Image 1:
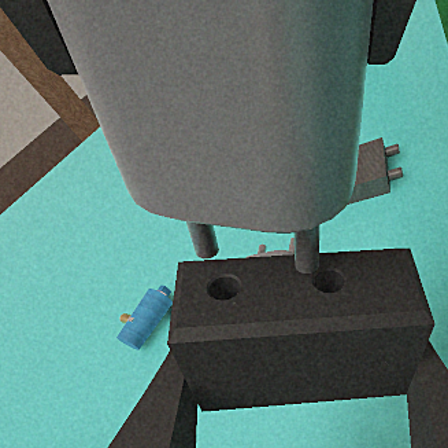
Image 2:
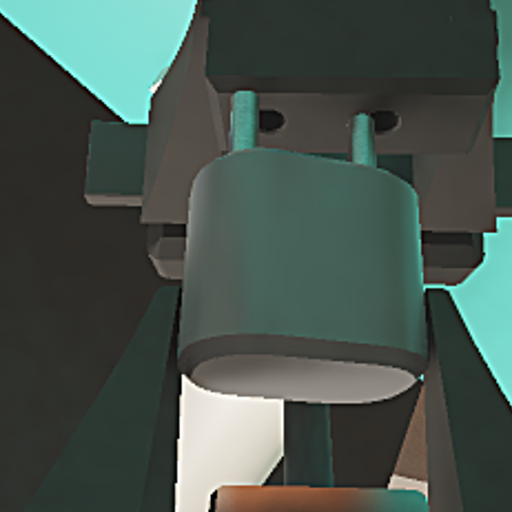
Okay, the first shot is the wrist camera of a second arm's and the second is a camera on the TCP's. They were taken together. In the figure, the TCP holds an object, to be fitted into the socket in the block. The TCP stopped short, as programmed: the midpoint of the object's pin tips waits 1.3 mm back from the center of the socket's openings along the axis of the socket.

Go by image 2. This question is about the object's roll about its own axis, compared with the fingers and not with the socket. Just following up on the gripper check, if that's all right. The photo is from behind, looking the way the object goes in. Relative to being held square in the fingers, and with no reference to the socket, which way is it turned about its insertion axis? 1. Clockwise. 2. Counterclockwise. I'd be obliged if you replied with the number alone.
1

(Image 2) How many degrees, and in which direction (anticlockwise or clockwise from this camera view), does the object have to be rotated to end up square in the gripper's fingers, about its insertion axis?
16°, anticlockwise

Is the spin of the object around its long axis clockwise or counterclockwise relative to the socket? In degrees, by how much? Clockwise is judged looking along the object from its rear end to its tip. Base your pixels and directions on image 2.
Clockwise, 16°

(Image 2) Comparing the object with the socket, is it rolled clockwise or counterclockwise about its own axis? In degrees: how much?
Clockwise, 16°

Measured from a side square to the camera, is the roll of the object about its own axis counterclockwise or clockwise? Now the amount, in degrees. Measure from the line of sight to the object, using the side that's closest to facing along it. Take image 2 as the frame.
Clockwise, 16°

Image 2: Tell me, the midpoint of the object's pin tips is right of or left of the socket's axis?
Left

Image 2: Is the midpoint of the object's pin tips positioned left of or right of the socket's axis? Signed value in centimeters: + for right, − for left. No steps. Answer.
-0.33

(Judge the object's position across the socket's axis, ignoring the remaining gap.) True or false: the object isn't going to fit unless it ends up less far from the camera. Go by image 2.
False

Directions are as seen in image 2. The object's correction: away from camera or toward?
Away from the camera.
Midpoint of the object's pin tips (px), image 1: (256, 259)
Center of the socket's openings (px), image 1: (277, 283)
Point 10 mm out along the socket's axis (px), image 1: (272, 240)
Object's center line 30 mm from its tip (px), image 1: (230, 83)
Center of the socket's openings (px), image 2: (325, 122)
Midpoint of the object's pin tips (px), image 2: (304, 109)
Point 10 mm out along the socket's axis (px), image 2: (325, 173)
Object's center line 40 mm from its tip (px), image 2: (303, 348)
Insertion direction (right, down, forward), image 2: [0.00, -0.93, 0.37]
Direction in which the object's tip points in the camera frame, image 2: [0.00, -0.93, 0.37]
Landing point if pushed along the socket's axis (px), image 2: (304, 102)
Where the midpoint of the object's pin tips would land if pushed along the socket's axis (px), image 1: (257, 264)

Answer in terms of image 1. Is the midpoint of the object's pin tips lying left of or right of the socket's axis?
Left

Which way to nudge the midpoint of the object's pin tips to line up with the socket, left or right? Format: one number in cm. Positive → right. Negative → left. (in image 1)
0.31
